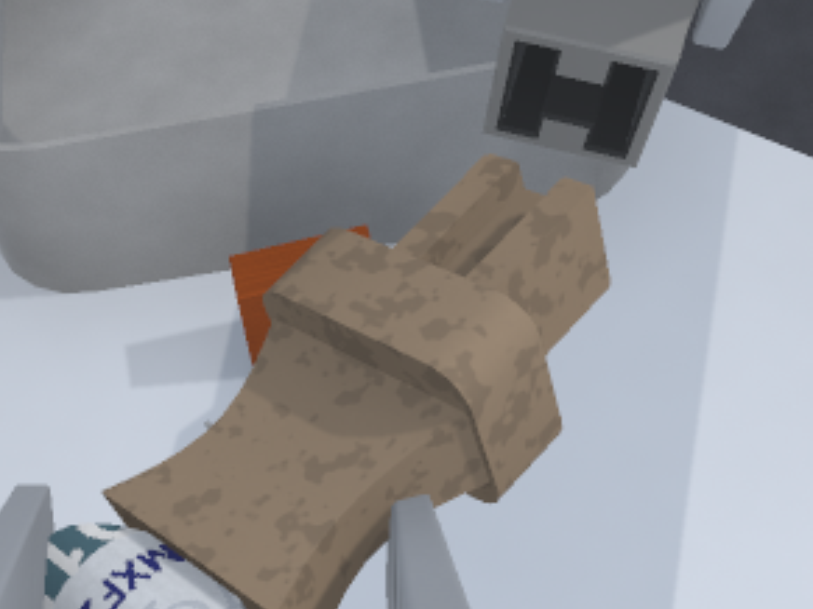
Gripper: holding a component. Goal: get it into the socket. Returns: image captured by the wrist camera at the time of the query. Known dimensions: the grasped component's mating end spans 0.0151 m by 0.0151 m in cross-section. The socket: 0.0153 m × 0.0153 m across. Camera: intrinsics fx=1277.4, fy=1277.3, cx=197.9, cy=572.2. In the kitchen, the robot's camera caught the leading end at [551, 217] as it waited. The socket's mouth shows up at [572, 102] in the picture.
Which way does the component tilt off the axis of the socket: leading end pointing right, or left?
Right

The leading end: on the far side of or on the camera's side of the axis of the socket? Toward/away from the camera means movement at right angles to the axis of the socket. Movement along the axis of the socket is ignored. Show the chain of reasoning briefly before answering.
Leading end at [551, 217], socket at [572, 102]
Gap along the axis ≈ 14.6 mm
Pushed straight in, it lands at [582, 114]
Its miss has a component of 10.1 px away from the camera
Scale that way ≈ 5.59 px/mm
Offset = 10.1 / 5.59 = 1.8 mm
Answer: Far side

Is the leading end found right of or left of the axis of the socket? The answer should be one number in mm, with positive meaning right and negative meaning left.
1.5

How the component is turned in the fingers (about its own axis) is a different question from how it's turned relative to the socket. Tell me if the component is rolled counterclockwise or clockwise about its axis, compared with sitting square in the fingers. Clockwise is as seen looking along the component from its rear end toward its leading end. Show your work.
Across its leading end, its midline runs from [503, 200] to [602, 234]
Square in the fingers, that would run from [503, 183] to [601, 251]
So it's rolled about 24° counterclockwise
Answer: Counterclockwise

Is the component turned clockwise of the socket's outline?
No.

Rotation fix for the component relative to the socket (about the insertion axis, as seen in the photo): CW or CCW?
CW

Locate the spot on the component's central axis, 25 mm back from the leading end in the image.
[411, 362]

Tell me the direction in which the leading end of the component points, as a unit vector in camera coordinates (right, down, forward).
[0.68, -0.71, 0.17]

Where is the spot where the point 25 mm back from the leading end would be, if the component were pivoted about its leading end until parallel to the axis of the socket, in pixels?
[495, 404]

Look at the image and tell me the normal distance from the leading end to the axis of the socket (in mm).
2.4
